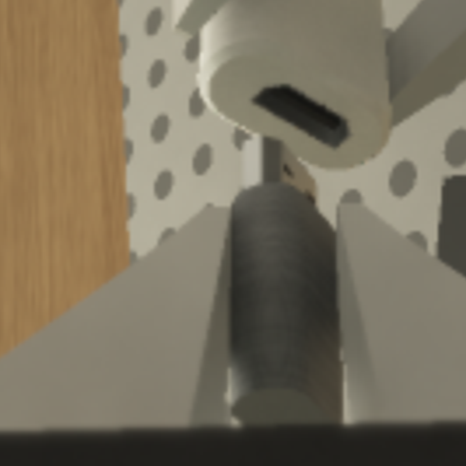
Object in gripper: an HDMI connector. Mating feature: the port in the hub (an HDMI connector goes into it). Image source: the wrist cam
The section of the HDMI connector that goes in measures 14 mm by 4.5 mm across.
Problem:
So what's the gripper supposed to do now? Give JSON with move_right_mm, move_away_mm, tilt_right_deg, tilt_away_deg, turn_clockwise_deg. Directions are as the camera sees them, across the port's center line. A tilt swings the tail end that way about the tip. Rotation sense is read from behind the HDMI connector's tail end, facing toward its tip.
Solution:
{"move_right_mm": 2.9, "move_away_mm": 2.2, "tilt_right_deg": -1, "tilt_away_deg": -7, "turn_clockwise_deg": -24}
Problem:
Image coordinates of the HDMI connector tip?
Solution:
(284, 164)
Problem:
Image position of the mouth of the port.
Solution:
(305, 114)
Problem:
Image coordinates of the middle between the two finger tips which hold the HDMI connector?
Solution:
(284, 250)
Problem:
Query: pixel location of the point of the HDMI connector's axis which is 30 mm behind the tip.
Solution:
(287, 360)
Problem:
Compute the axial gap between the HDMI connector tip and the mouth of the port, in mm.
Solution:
12.4 mm
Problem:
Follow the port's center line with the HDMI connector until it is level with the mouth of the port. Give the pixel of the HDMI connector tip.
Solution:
(284, 102)
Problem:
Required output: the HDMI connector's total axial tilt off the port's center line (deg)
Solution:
6.6 degrees
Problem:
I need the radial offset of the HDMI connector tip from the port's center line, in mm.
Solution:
3.7 mm
